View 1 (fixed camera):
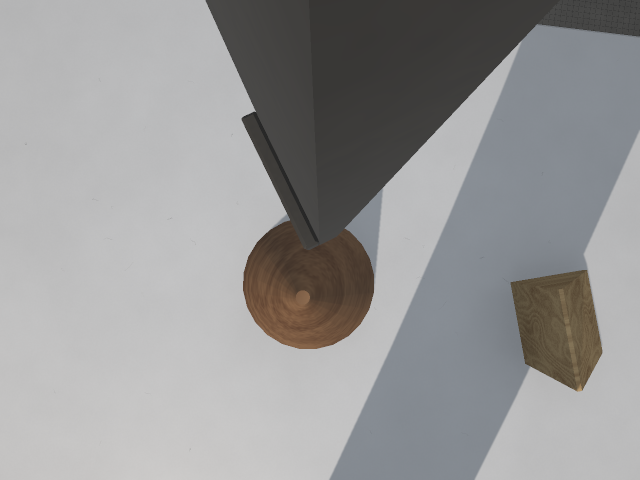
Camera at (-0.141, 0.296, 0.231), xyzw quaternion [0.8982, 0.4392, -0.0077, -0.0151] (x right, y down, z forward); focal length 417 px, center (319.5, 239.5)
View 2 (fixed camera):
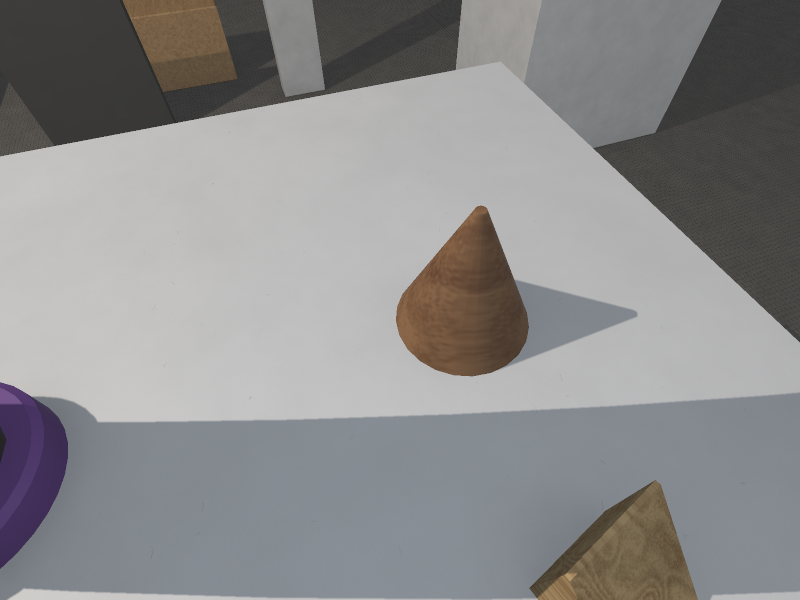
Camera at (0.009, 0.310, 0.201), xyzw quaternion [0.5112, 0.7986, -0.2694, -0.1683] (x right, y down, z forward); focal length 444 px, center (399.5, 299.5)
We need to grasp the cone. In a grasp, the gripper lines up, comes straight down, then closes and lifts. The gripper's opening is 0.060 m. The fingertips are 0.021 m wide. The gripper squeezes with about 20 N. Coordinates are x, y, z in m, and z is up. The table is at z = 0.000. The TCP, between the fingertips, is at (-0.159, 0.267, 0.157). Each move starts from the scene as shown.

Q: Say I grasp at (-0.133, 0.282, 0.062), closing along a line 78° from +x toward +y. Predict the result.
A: It's held firmly, and lifts cleanly.

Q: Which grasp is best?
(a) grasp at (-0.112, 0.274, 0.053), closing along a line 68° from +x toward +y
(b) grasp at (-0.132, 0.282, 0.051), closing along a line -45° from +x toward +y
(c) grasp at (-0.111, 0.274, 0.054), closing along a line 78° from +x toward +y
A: (b)

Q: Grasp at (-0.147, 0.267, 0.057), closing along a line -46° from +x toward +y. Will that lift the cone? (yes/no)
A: no

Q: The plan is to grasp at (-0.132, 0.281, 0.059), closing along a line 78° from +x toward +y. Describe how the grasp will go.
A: It's held firmly, and lifts cleanly.

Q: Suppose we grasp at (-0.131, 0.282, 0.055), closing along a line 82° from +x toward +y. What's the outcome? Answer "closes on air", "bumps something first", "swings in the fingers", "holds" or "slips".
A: holds

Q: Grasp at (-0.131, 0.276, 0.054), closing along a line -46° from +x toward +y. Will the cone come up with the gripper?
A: Yes

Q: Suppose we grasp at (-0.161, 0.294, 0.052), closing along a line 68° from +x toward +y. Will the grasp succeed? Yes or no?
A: No

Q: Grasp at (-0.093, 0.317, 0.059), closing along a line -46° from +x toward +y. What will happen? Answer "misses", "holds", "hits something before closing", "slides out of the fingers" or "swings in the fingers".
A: misses

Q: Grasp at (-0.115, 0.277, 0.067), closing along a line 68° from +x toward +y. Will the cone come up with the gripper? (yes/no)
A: no
